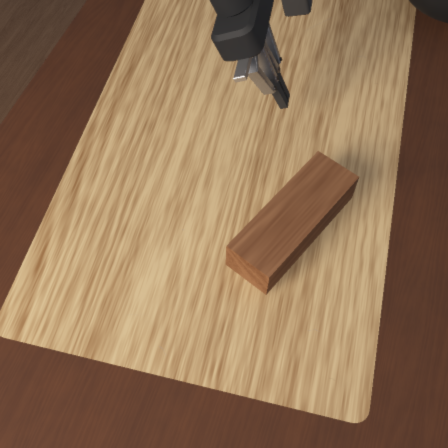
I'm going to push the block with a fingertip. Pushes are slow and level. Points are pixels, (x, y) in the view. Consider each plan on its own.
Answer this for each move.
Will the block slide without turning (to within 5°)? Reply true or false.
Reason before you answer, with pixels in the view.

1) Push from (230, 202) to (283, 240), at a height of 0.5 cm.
Center of mass: (293, 220)
Looking along the push, its line passes 1.8 cm right of the center of mass.
Pushing on the right turns it counterclockwise.
Answer: false

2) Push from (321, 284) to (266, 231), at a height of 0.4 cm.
Center of mass: (293, 220)
Looking along the push, its line passes 2.3 cm left of the center of mass.
Pushing on the left turns it clockwise.
Answer: false

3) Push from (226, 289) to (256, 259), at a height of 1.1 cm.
Center of mass: (293, 220)
The line of the push goes through the center of mass.
That leaves almost no lever to turn it.
Answer: true

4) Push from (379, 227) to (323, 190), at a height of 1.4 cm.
Center of mass: (293, 220)
Looking along the push, its line passes 5.5 cm right of the center of mass.
Pushing on the right turns it counterclockwise.
Answer: false

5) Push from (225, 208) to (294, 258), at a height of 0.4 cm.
Center of mass: (293, 220)
Looking along the push, its line passes 2.7 cm right of the center of mass.
Pushing on the right turns it counterclockwise.
Answer: false
